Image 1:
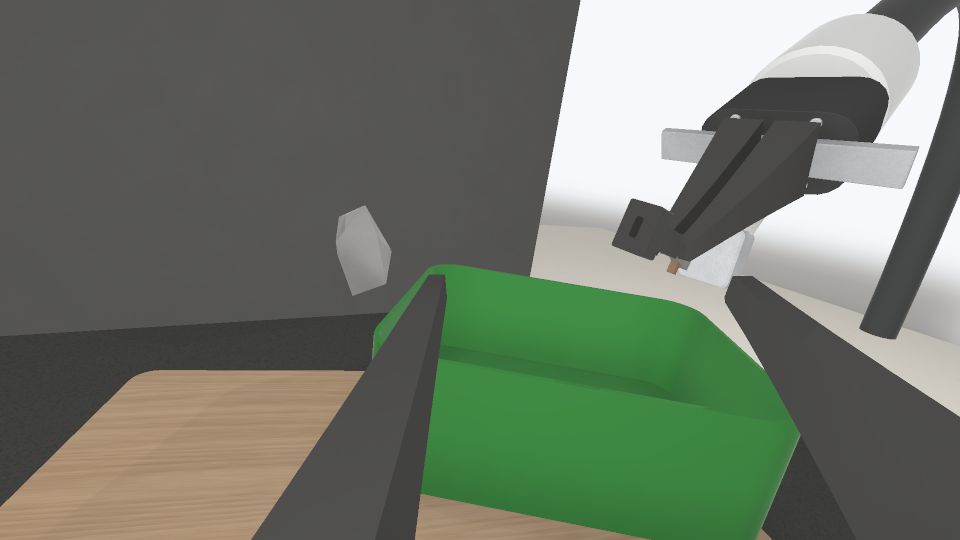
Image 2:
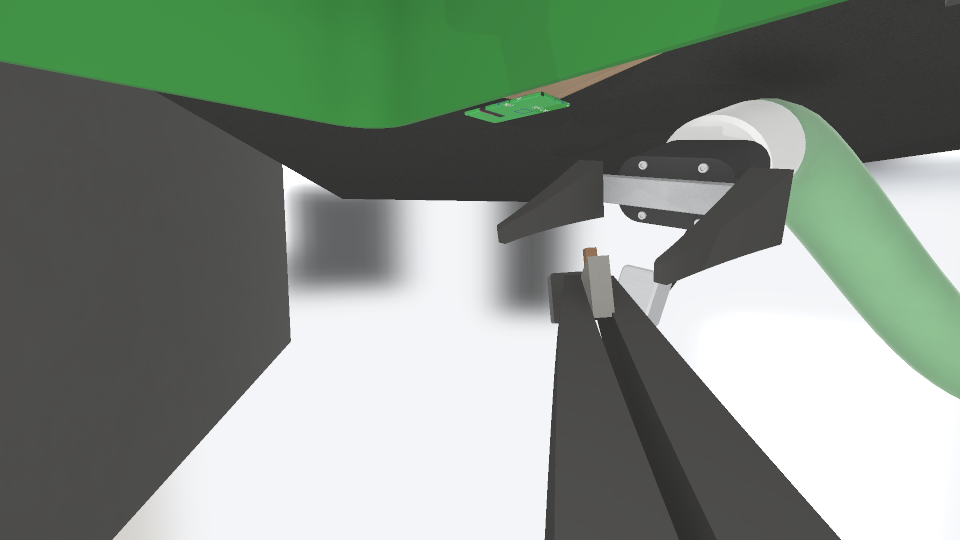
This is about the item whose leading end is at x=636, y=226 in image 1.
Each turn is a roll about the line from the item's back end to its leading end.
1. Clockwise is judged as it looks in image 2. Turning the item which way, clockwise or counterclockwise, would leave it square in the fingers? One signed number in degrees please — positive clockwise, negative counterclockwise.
4
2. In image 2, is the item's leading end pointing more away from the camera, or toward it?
Away
